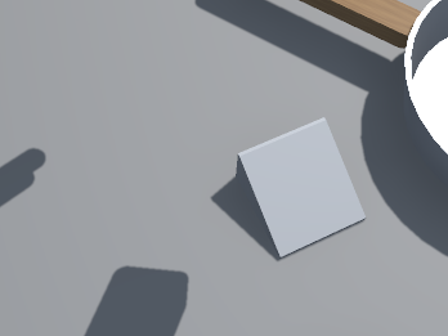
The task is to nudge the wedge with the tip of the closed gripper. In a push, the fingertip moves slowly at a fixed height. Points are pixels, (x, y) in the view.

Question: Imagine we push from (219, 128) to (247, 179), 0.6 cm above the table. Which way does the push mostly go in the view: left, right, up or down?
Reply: down

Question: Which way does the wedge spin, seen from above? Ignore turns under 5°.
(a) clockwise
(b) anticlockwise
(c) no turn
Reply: b
